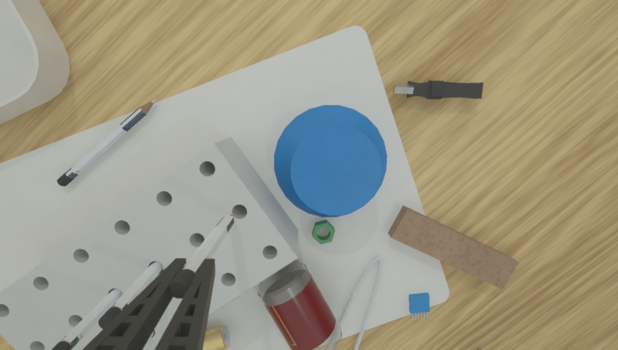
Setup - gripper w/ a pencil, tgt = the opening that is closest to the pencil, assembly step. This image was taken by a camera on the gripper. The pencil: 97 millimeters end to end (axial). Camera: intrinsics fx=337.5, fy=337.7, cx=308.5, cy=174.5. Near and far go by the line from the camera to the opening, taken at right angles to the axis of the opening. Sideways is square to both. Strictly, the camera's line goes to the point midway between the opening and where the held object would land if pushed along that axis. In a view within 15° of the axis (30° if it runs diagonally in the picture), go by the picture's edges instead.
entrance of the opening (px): [239, 211]
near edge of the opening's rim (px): [243, 205]
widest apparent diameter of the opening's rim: 15 px
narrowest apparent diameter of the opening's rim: 14 px
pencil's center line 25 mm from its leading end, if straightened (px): [223, 228]
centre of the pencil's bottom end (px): [232, 214]

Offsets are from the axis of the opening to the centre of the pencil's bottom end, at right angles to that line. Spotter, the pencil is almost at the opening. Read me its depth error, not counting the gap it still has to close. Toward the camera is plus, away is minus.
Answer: -4 mm

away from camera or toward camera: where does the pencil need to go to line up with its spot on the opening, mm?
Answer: toward camera, 4 mm
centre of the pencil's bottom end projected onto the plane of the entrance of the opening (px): [232, 214]

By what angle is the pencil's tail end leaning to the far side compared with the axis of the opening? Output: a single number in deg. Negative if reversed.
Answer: -2

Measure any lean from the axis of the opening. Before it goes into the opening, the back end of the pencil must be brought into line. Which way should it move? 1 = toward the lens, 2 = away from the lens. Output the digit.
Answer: 2
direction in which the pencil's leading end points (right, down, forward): [-0.04, -0.14, 0.99]
